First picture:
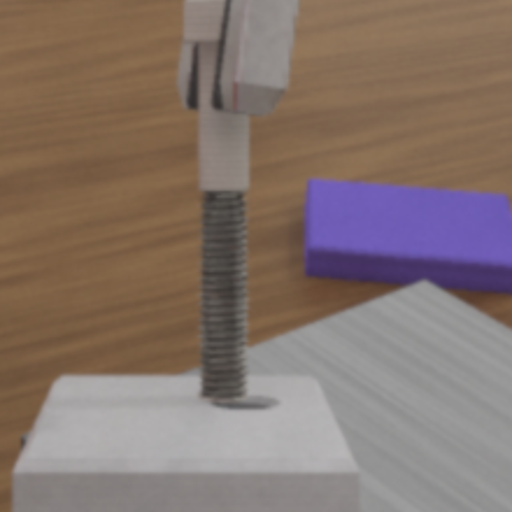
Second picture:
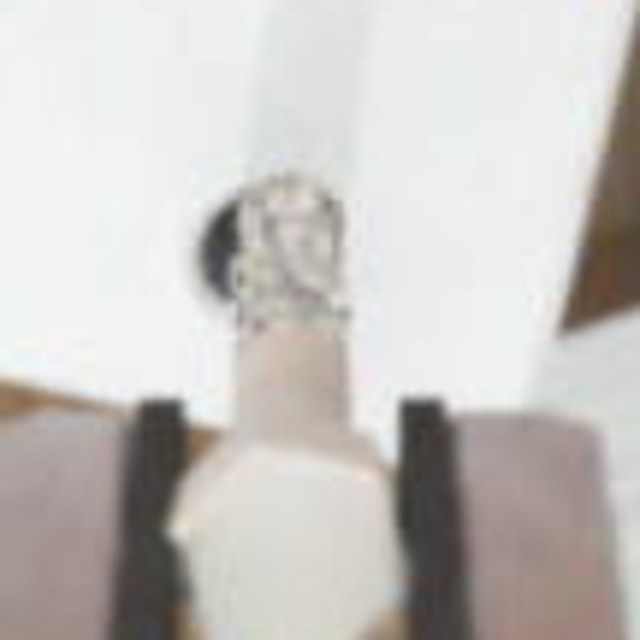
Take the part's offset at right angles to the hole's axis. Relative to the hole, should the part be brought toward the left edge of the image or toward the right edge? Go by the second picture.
It should be brought toward the left edge.

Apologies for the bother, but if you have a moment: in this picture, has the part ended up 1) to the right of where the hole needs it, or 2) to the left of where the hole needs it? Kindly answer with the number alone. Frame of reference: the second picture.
1

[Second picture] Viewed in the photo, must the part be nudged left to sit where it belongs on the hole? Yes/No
Yes

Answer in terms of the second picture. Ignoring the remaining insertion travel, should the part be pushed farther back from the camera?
Yes.

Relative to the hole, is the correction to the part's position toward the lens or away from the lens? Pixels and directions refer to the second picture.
Away from the lens
